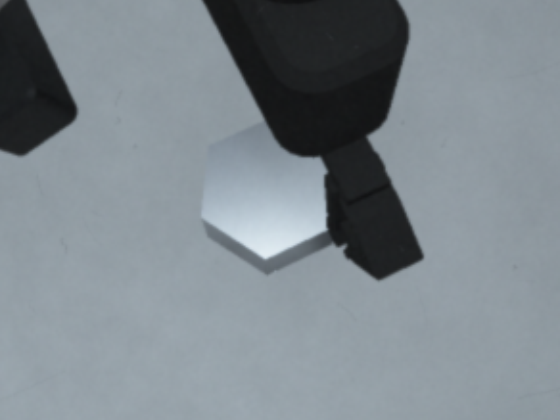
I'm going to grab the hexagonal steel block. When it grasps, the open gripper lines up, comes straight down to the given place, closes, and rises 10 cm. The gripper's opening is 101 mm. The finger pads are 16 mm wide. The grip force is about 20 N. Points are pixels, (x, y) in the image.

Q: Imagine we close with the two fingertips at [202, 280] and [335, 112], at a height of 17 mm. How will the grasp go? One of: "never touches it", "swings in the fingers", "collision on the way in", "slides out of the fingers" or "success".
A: success
